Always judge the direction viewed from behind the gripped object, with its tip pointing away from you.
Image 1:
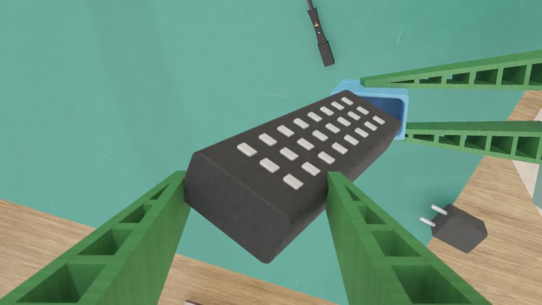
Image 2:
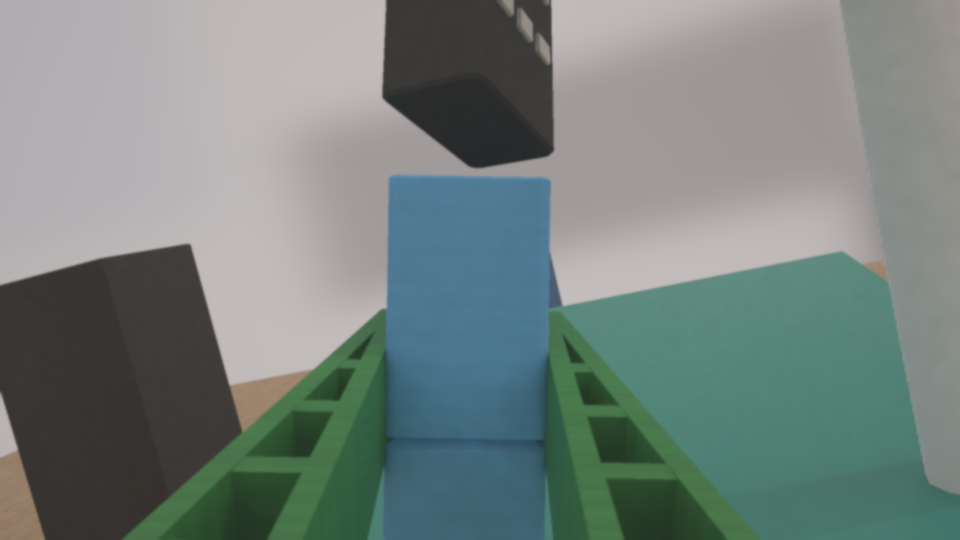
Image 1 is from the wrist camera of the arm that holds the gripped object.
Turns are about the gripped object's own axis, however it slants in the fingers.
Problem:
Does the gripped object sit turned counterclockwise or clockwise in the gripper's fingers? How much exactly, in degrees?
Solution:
24.5° clockwise
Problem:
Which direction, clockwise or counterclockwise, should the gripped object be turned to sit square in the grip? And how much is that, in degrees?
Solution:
24.5° counterclockwise
